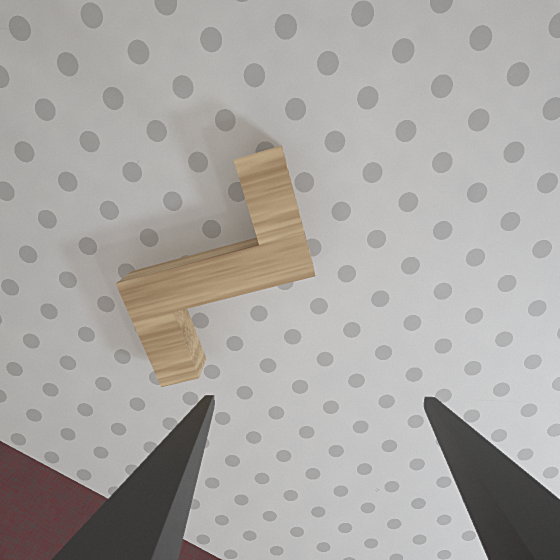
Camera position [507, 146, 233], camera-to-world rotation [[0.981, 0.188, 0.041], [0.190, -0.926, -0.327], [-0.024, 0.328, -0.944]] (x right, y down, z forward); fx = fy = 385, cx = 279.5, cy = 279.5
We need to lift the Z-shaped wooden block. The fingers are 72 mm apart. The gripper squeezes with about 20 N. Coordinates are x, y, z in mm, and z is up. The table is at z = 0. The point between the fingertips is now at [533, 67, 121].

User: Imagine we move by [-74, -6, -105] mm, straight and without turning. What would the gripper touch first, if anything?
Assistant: The Z-shaped wooden block
